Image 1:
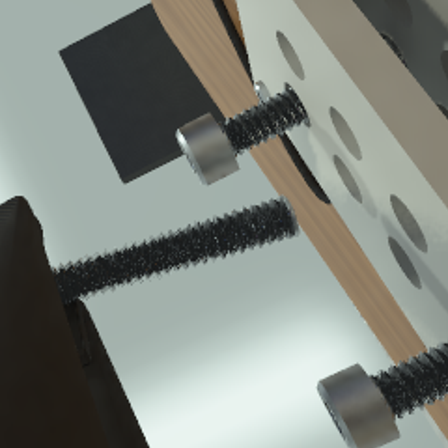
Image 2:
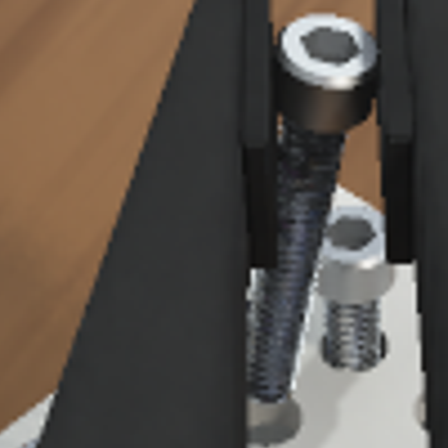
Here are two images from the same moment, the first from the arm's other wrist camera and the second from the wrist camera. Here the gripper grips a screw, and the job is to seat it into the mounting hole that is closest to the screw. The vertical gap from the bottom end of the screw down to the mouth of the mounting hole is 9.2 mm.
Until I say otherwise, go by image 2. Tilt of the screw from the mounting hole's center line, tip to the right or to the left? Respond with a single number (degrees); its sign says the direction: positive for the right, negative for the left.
-10
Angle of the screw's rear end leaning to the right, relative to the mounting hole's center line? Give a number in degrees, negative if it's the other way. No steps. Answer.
10
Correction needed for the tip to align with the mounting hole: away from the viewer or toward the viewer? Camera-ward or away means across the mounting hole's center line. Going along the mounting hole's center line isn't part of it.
Away
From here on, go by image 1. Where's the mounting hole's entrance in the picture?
(347,178)
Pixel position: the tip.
(291,215)
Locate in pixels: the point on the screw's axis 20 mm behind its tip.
(145,259)
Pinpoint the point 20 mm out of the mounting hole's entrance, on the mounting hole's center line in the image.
(212,244)
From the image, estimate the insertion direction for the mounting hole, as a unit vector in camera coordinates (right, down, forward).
[0.88, -0.46, -0.12]
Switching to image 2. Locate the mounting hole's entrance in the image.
(267,418)
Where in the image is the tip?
(264,384)
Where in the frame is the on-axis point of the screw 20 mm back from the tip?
(291,243)
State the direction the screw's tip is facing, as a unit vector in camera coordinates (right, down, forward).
[-0.14, 0.73, 0.66]
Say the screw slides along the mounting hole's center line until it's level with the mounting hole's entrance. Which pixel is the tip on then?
(269,442)
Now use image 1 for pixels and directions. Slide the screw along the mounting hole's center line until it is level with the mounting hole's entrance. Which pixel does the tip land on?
(355,184)
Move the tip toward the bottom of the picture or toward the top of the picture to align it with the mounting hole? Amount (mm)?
1 mm up
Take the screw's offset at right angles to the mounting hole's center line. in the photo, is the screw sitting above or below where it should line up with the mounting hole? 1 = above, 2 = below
2
